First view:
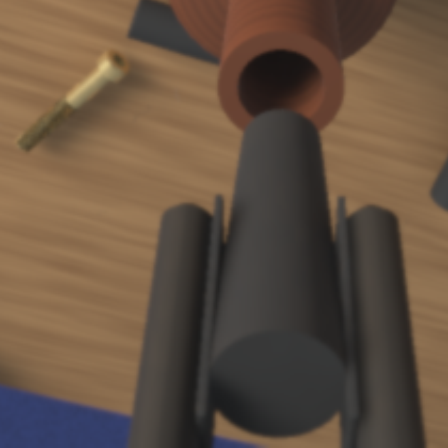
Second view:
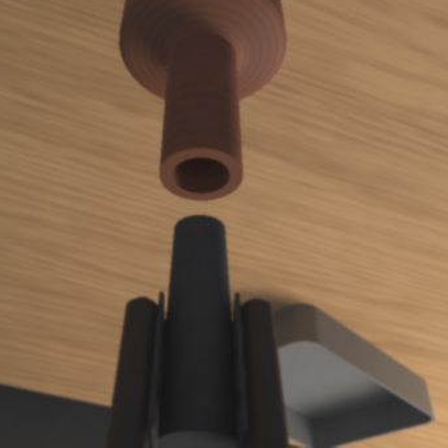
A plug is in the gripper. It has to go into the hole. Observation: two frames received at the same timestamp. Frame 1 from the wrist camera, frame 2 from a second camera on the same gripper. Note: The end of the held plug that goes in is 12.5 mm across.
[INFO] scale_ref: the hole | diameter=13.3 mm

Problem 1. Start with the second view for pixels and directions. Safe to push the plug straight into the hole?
Yes. It's lined up and straight, so push it straight in.
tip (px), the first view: (281, 144)
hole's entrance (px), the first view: (281, 88)
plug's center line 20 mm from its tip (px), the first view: (279, 241)
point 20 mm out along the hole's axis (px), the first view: (280, 165)
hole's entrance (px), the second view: (201, 176)
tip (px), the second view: (199, 229)
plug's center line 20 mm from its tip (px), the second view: (198, 320)
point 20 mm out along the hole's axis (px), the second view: (200, 252)
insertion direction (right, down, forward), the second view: [0.01, -0.73, 0.68]
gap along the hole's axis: 14.6 mm
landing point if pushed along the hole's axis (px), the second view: (200, 175)
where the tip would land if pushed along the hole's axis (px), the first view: (282, 90)
